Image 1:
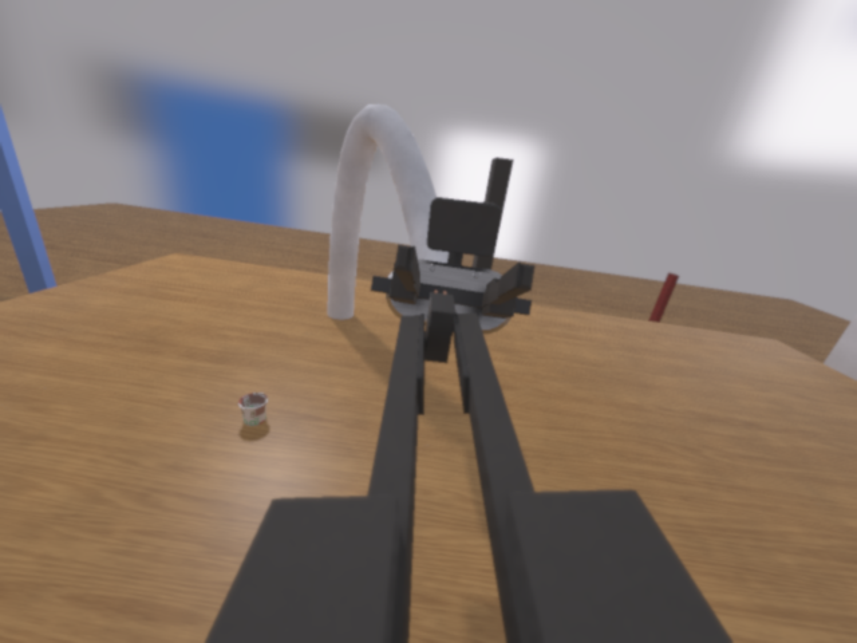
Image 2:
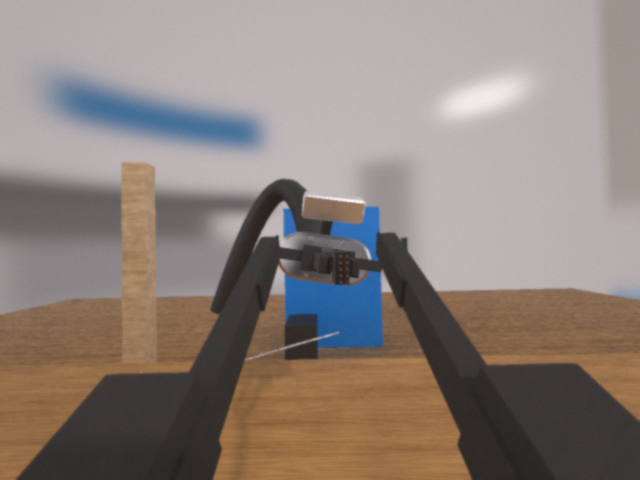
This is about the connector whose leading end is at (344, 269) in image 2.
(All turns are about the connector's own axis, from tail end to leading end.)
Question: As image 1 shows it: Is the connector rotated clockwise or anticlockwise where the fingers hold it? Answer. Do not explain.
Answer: clockwise
